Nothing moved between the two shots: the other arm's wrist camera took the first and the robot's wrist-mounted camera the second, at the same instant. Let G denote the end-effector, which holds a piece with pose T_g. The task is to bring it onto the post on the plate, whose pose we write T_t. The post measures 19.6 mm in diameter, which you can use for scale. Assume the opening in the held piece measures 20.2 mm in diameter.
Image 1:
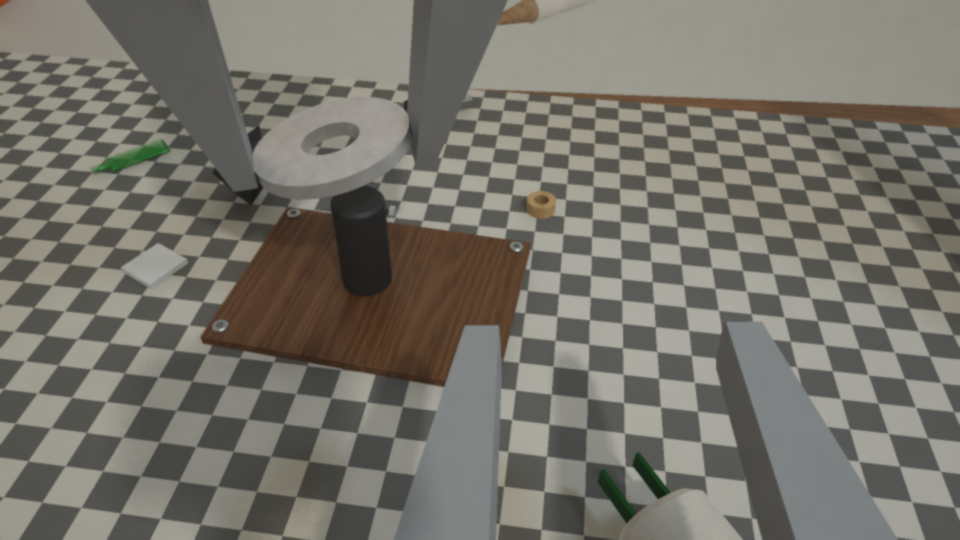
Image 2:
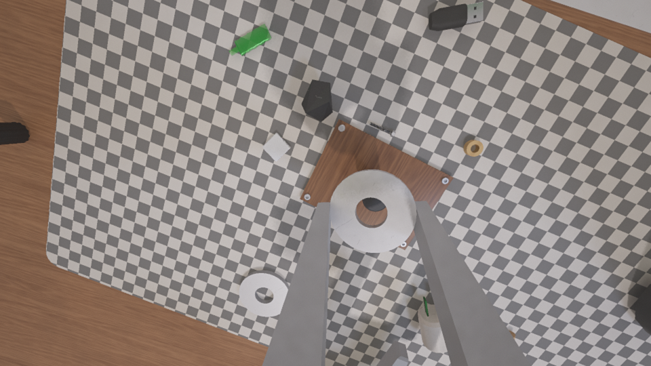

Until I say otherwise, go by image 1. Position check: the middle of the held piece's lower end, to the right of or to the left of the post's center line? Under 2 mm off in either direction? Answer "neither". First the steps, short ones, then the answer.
Leading end at (335, 151), post at (357, 199)
Gap along the axis ≈ 21.0 mm
Pushed straight on, it lands at (342, 201)
Its miss has a component of 14.8 px to the left
Scale that way ≈ 2.82 px/mm
Offset = 14.8 / 2.82 = 5.2 mm
Final answer: Left
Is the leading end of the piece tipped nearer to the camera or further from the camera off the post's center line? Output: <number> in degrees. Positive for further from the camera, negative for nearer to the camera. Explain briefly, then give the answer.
Leading end at (335, 151)
10 mm back along its center line: (325, 126)
If it were straight, that would be at (331, 125)
The difference has a component of 1.0 px further from the camera
At about 1.6 px/mm, that's 1.0 / 1.6 = 0.6 mm
Its rear end leans asin(0.6 / 10) = 3° that way, so its leading end points nearer to the camera
Final answer: -3
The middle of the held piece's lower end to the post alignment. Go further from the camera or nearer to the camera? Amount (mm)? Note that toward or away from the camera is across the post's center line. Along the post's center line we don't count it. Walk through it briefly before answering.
Image 1: leading end at (335, 151), post at (357, 199)
Image 2: leading end at (371, 210), post at (375, 199)
Let g be the gap along the axis, d the offset away from image 1's camera, and s the offset to the right in image 1
s ≈ -5.2 mm
In image 1 it looks 16.6 mm out along the axis: 0.8 g + 0.6 d + 0.01 s = 16.6
In image 2 it looks 5.6 mm out along the axis: 0.35 g - 0.86 d + 0.38 s = 5.6
Solving: g = 21.0 mm, d = -0.3 mm
Final answer: Further, 0.3 mm
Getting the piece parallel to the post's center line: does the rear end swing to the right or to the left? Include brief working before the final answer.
Leading end at (335, 151)
10 mm back along its center line: (325, 126)
If it were straight, that would be at (331, 125)
The difference has a component of 5.7 px to the left
At about 3.09 px/mm, that's 5.7 / 3.09 = 1.8 mm
Its rear end leans asin(1.8 / 10) = 10° that way, so its leading end points to the right
Final answer: Right
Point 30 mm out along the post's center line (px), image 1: (347, 126)
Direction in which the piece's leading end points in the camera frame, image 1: [0.18, 0.73, 0.65]
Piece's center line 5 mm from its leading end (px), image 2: (371, 212)
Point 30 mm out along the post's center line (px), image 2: (381, 215)
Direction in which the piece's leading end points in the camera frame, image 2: [0.25, -0.19, 0.95]
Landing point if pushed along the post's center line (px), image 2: (368, 199)
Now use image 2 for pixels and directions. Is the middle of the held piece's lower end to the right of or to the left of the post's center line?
Left
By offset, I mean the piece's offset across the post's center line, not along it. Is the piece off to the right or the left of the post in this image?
The left
